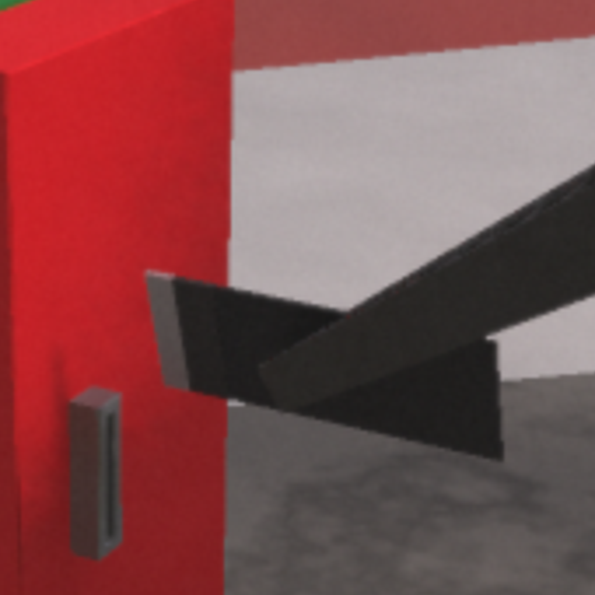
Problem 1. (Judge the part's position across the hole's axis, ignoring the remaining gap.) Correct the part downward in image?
Yes

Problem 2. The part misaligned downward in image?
No

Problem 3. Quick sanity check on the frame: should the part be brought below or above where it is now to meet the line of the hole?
Below

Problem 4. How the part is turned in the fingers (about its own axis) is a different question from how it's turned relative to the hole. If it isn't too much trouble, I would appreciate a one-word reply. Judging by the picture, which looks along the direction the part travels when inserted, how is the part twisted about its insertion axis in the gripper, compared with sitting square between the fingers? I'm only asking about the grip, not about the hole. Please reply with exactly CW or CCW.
CCW

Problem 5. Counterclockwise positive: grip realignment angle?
-16°

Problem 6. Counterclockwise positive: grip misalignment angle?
+16°

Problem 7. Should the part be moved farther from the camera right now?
Yes

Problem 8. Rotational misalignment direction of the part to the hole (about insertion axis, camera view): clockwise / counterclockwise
counterclockwise

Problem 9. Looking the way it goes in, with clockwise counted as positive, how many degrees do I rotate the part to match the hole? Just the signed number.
+16

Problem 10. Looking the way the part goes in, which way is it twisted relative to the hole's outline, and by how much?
Counterclockwise, 16°
